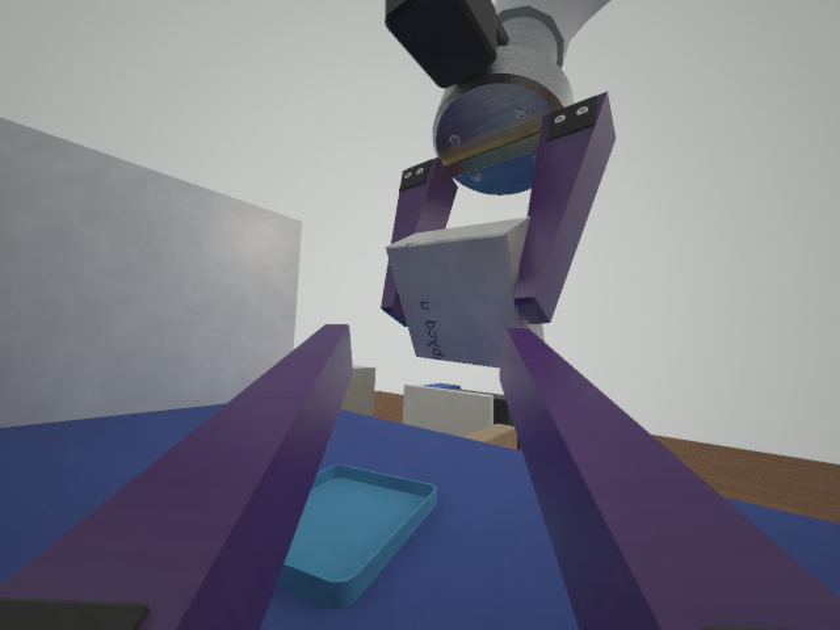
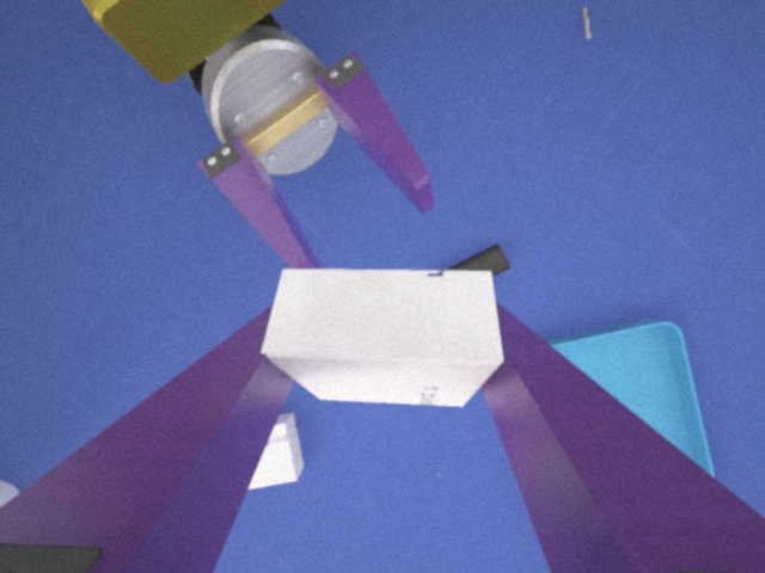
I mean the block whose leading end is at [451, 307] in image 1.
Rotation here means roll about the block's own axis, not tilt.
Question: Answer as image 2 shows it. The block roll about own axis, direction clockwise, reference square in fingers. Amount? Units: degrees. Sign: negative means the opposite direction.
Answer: -4

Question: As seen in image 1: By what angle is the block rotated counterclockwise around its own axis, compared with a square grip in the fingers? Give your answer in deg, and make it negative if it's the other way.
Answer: -4

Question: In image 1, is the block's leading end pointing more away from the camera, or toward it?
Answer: Toward

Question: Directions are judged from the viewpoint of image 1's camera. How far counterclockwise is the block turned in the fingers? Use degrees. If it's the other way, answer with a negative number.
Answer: -4
